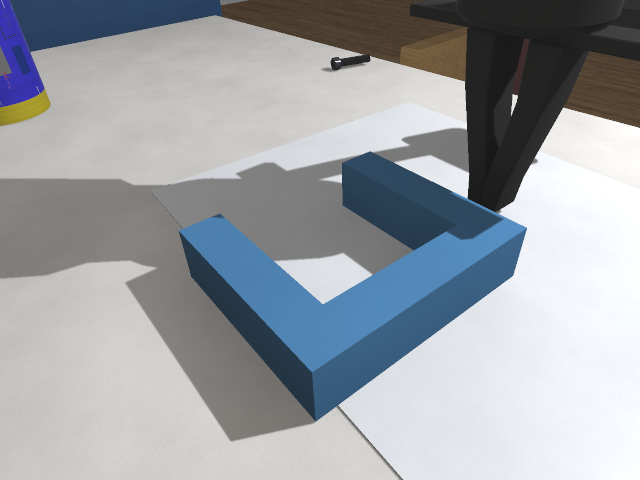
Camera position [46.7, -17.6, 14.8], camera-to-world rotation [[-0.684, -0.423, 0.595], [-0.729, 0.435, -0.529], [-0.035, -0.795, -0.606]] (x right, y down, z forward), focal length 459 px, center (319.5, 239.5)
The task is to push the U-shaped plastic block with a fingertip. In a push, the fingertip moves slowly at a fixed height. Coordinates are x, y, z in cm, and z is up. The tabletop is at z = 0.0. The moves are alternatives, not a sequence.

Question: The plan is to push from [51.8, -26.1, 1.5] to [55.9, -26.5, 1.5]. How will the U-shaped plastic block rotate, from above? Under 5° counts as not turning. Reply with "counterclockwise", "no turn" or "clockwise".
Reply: clockwise

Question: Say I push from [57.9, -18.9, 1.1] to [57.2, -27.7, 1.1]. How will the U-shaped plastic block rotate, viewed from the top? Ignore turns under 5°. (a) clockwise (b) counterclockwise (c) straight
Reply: c

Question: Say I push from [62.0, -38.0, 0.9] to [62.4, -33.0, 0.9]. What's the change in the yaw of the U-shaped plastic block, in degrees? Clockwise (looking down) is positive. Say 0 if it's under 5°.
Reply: -17

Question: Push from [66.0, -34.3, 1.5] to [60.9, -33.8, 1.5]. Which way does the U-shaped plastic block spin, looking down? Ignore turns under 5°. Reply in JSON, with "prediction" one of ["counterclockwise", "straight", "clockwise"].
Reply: {"prediction": "clockwise"}

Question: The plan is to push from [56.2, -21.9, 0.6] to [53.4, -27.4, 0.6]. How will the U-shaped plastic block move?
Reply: It slides, and turns counterclockwise by about 20° (seen from above).

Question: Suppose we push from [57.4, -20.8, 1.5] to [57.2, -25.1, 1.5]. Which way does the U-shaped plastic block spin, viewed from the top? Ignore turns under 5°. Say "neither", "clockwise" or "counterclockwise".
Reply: neither

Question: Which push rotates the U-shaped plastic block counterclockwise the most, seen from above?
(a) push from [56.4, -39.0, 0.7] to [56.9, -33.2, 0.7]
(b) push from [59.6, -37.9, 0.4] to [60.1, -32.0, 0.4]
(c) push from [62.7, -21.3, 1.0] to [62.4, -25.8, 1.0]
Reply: (b)

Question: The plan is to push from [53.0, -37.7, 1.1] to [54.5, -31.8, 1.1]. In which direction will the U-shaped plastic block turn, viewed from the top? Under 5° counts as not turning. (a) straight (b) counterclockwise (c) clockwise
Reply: c

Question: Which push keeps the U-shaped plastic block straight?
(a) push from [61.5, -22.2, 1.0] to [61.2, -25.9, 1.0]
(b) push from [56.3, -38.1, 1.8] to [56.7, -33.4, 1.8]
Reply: (b)
